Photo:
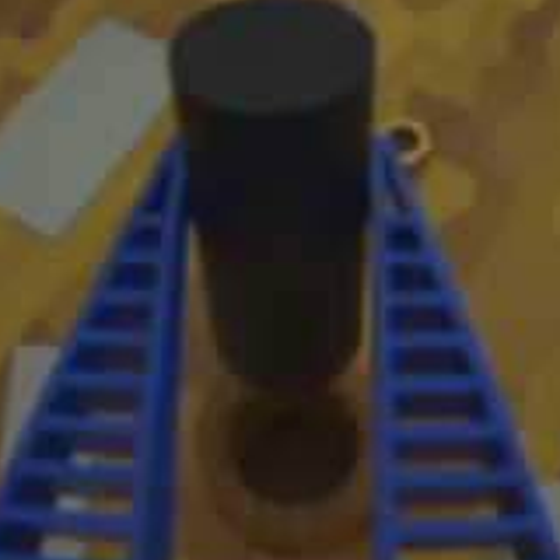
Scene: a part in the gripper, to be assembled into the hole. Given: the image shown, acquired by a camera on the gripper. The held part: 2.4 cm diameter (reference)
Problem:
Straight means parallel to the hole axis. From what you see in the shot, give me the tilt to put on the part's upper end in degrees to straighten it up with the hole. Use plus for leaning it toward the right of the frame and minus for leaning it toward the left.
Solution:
-4°
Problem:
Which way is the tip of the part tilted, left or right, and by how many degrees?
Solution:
Left, 4 degrees
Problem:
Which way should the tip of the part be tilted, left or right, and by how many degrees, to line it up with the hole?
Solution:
Right, 4 degrees
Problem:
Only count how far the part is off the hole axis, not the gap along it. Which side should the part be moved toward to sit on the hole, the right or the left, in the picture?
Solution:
left
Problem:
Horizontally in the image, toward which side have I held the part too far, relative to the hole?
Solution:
The right.
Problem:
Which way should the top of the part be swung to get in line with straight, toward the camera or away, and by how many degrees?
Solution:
Toward the camera, 15°
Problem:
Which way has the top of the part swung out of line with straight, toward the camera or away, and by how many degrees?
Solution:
Away from the camera, 15°
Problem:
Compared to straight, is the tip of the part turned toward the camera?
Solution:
Yes
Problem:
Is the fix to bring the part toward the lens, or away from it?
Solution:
Toward the lens, 10.3 mm.
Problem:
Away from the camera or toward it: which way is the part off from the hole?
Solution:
away
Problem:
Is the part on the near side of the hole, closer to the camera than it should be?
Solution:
No
